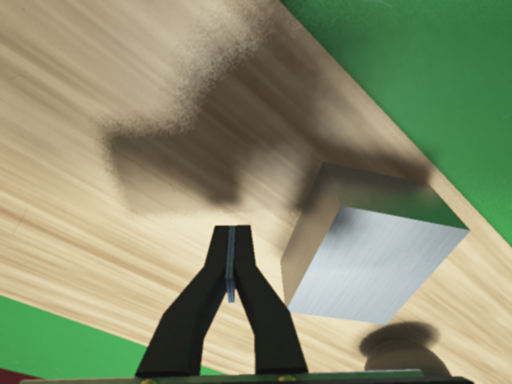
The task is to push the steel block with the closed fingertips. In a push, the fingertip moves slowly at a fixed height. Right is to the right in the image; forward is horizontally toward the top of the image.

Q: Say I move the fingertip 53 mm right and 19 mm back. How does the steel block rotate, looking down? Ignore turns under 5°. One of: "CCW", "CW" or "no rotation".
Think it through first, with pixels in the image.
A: The push goes from (233, 237) to (339, 262).
In the image, it goes mostly right.
The center of mass is at (356, 249). Projected to the push's height, it's at (359, 256).
The push's line passes below the center of mass.
Pushing right, below the center of mass, turns it counterclockwise.
Answer: CCW

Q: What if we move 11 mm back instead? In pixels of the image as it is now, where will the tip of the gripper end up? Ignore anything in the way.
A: (234, 253)

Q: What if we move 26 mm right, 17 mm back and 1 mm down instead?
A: (286, 260)

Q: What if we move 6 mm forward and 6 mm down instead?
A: (233, 218)
